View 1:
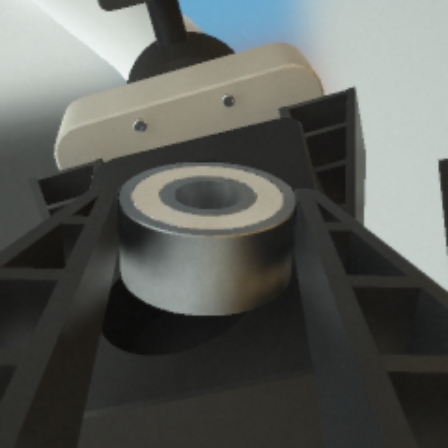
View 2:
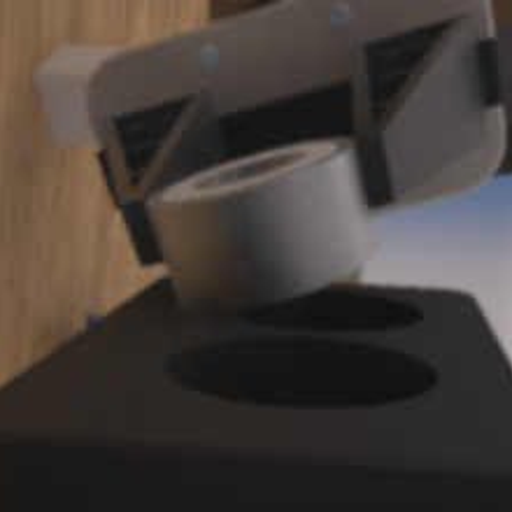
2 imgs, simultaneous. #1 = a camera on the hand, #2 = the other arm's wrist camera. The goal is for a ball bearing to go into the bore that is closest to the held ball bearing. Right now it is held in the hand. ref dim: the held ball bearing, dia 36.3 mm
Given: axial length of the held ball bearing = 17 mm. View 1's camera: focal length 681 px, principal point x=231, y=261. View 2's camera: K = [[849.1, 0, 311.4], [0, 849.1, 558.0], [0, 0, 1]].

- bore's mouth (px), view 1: x=178, y=294
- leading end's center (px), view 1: x=206, y=267
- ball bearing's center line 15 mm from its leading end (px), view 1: x=207, y=204
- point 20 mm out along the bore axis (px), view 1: x=149, y=221
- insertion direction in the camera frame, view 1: [0.25, 0.77, 0.59]
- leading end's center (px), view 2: x=277, y=272
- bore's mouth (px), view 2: x=320, y=308
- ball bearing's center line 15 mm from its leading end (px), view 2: x=252, y=184
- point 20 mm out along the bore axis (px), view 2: x=326, y=187
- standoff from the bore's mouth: 6 mm
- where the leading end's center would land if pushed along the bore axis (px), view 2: x=276, y=305
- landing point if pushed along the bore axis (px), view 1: x=213, y=287
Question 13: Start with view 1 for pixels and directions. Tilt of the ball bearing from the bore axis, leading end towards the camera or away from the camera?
towards
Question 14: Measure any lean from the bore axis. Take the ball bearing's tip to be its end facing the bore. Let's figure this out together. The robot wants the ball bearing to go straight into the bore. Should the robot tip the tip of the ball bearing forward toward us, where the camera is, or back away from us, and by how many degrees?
Back away from us, 3 degrees.
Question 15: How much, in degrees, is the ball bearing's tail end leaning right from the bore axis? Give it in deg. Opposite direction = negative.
+18
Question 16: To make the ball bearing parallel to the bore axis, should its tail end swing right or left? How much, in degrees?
left, 18 degrees
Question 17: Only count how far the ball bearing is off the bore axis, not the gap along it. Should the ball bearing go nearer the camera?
No
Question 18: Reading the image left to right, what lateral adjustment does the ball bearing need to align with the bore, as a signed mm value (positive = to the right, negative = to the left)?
-8 mm
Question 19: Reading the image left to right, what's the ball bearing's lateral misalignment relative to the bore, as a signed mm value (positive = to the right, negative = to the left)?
+8 mm
